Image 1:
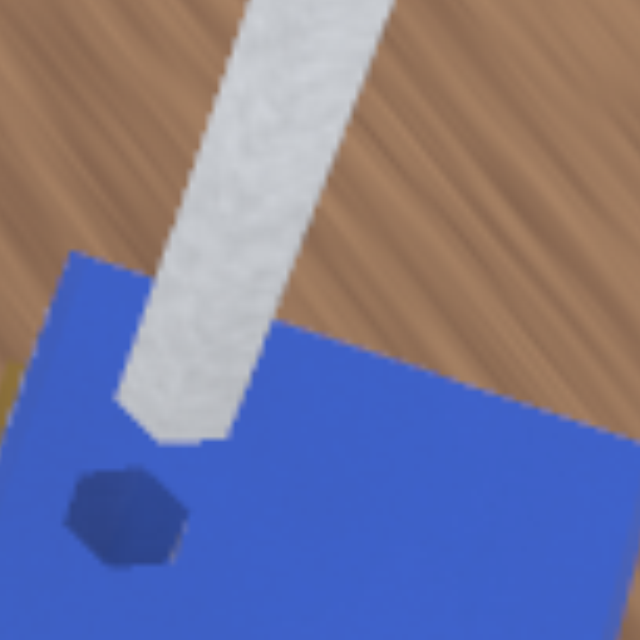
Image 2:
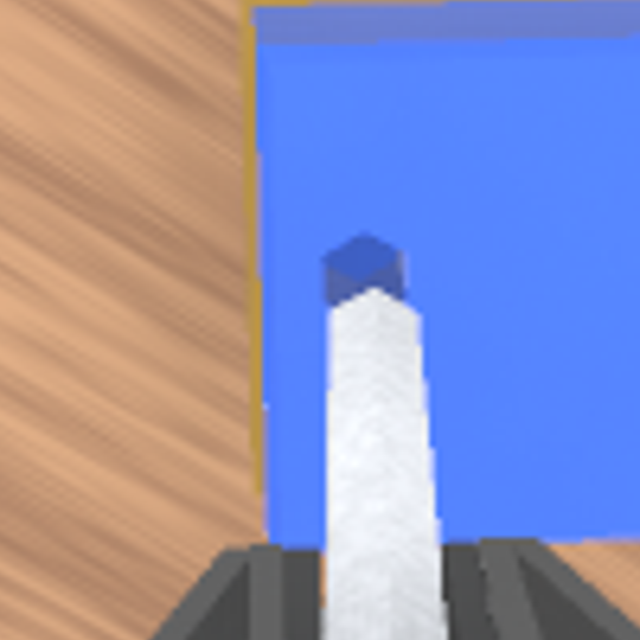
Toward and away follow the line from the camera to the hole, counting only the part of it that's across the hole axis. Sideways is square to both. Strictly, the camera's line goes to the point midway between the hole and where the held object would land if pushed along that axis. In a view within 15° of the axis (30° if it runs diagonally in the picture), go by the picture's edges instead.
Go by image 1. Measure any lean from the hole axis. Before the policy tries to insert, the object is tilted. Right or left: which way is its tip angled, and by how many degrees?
Right, 3 degrees

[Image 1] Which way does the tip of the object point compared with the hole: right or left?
Right
